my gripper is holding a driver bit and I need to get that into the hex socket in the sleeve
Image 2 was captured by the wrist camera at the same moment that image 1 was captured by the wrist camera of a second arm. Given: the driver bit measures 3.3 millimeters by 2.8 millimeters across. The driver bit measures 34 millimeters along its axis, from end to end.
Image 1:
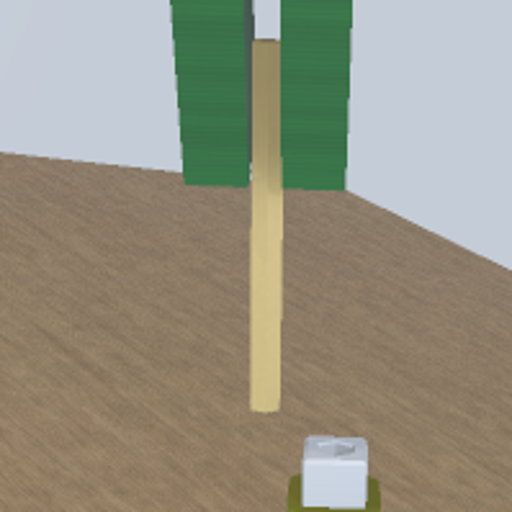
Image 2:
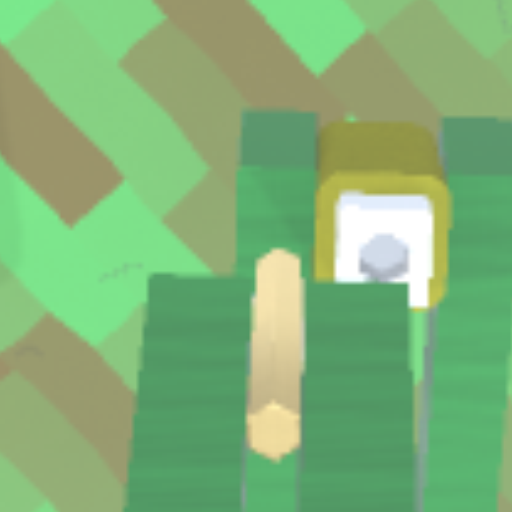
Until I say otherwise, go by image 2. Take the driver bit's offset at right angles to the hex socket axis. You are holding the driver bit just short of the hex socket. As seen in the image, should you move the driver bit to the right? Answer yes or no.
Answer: Yes
